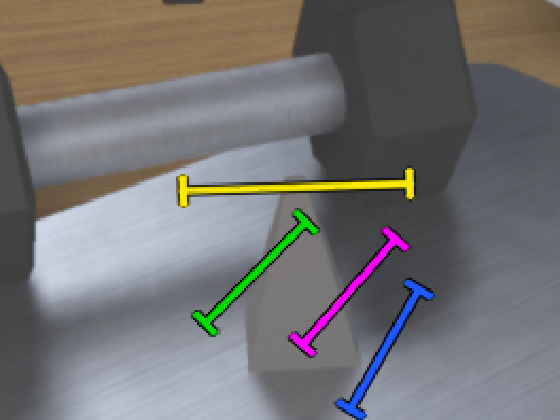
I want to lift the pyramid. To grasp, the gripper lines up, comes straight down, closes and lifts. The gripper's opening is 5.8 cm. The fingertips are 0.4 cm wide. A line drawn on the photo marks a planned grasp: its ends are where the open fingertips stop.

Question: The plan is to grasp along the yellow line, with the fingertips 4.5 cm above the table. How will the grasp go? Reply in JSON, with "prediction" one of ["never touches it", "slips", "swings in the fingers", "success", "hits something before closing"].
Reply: {"prediction": "success"}
